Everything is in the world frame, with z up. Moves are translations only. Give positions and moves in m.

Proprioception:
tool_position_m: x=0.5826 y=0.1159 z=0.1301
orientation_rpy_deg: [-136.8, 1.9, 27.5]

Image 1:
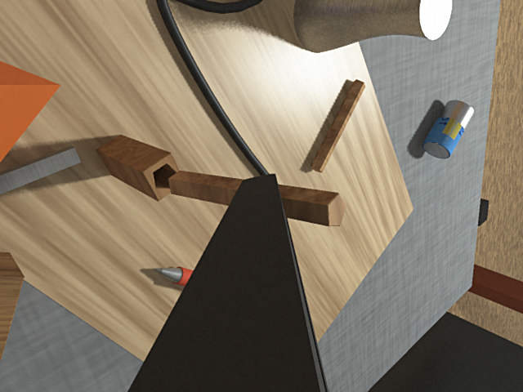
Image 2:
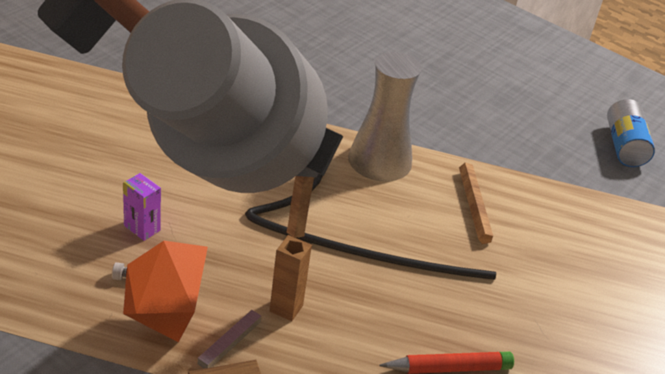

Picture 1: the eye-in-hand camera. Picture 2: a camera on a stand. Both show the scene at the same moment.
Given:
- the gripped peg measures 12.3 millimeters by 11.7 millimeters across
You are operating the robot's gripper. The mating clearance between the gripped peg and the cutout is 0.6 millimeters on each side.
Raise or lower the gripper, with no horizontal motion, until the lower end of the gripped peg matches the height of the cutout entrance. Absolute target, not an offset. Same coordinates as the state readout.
x=0.5826 y=0.1159 z=0.1167
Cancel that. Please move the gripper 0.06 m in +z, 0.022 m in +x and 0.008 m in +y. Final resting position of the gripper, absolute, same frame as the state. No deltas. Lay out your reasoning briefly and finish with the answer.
Now at x=0.5826 y=0.1159 z=0.1301
Move by x=0.0220 y=0.0080 z=0.0600
x: 0.5826 + 0.0220 = 0.6046
y: 0.1159 + 0.0080 = 0.1239
z: 0.1301 + 0.0600 = 0.1901
Final answer: x=0.6046 y=0.1239 z=0.1901
